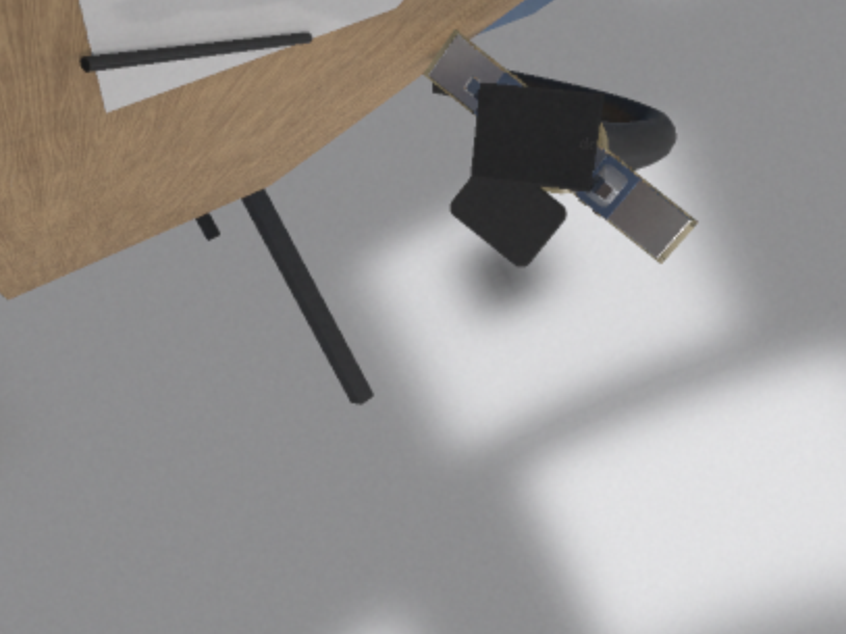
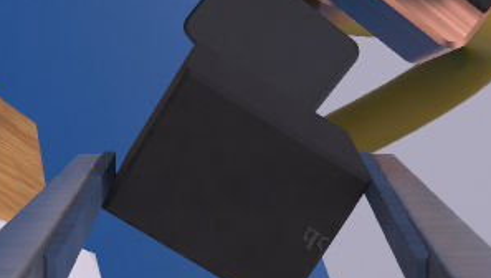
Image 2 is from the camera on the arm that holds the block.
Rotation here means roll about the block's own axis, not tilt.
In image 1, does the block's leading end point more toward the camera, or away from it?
toward
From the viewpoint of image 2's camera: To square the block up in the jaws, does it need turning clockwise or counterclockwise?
counterclockwise
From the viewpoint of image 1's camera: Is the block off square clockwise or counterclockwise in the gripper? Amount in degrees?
32° counterclockwise
